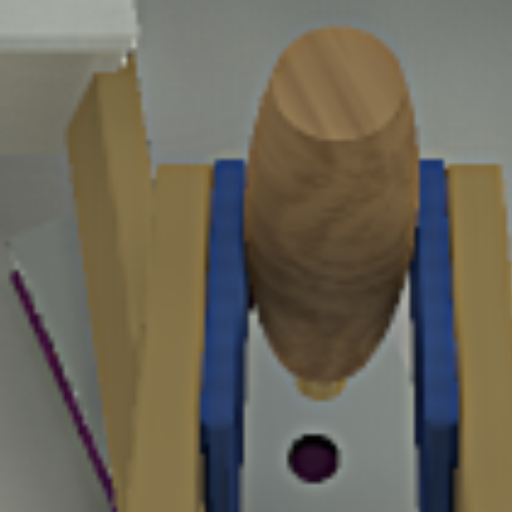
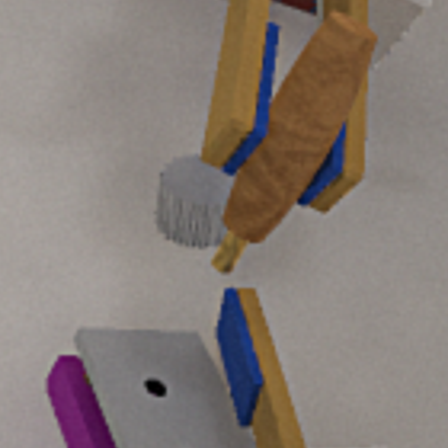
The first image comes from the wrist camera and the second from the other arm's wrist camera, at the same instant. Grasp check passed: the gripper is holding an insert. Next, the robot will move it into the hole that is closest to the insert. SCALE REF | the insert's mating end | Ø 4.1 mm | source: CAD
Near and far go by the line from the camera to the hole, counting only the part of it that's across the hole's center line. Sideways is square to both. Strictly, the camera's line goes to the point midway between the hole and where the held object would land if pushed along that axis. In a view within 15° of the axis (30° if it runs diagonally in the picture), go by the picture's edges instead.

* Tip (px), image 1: [320, 377]
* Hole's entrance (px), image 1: [313, 458]
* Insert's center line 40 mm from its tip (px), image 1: [335, 139]
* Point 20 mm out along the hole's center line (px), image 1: [312, 376]
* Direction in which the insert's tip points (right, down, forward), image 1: [-0.03, 0.48, 0.87]
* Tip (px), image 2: [221, 266]
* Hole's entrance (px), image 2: [155, 387]
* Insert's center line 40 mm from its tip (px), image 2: [332, 67]
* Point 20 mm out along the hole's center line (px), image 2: [204, 312]
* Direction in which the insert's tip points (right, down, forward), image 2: [-0.29, 0.74, 0.61]
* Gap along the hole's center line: 28.1 mm
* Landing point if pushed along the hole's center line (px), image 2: [152, 375]
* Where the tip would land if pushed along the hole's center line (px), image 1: [321, 492]
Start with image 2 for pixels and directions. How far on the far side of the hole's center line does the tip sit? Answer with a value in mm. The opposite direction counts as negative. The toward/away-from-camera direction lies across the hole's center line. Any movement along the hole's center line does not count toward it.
2.7
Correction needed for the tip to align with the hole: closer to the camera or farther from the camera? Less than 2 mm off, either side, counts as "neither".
Closer
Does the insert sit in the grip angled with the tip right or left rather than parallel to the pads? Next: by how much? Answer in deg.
Right, 1°
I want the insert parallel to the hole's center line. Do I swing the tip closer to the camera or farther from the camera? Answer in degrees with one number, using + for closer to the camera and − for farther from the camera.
1
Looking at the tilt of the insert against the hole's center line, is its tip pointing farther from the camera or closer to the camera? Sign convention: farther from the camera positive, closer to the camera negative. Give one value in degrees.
1
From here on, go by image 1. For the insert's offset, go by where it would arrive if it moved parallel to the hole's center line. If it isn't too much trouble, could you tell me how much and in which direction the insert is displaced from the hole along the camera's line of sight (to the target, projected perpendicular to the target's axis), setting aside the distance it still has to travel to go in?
3.1 mm toward the camera
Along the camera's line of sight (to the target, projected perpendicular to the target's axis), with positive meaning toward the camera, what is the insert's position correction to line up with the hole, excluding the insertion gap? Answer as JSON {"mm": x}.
{"mm": -3.1}
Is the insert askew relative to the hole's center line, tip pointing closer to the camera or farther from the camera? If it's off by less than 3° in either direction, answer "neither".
neither
